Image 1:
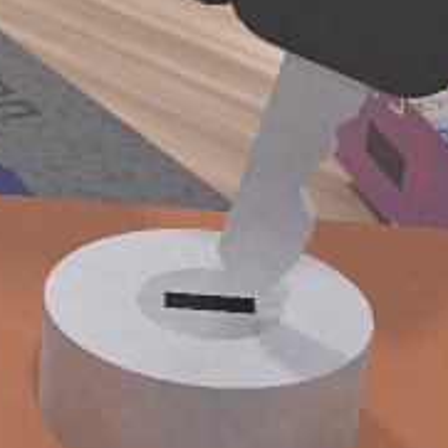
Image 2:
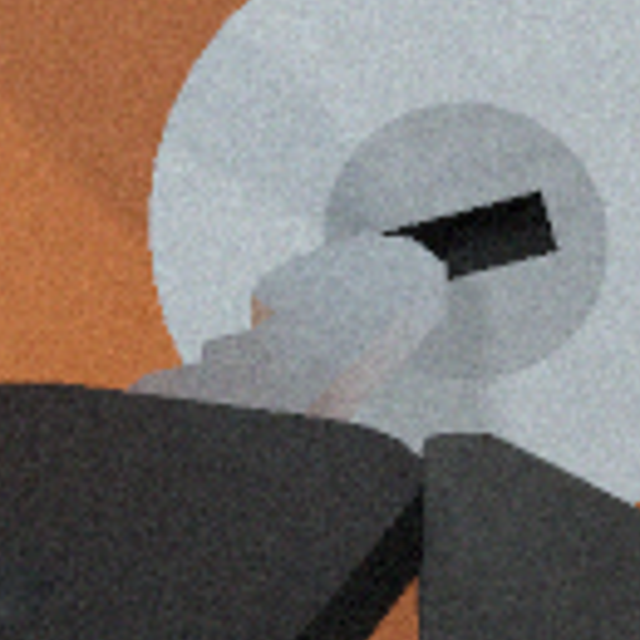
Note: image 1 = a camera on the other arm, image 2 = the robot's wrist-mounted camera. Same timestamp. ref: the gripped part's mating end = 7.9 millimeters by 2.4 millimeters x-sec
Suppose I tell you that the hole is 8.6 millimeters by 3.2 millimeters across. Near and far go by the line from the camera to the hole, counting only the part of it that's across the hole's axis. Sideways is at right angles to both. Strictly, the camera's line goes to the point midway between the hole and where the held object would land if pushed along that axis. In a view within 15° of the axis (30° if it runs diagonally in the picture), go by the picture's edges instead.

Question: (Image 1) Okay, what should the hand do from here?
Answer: Swing the gripped part's back end 12.2 deg left, pivoting on its tip. Turn it 17.9 deg counterclockwise, as seen from its back end. Shift the gripped part 3.5 mm left. Then push it straight in.
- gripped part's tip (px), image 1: (248, 290)
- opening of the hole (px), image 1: (210, 303)
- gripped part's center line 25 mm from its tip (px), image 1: (341, 36)
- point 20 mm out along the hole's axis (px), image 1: (232, 98)
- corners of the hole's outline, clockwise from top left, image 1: (164, 292), (254, 298), (256, 314), (164, 308)
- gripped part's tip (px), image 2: (387, 259)
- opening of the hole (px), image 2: (464, 243)
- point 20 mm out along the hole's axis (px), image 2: (409, 368)
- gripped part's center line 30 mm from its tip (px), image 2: (123, 514)
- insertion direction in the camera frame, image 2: [0.16, -0.31, 0.94]
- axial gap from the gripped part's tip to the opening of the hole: 1.9 mm
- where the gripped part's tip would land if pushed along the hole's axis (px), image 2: (393, 249)
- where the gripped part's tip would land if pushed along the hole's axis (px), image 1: (246, 309)
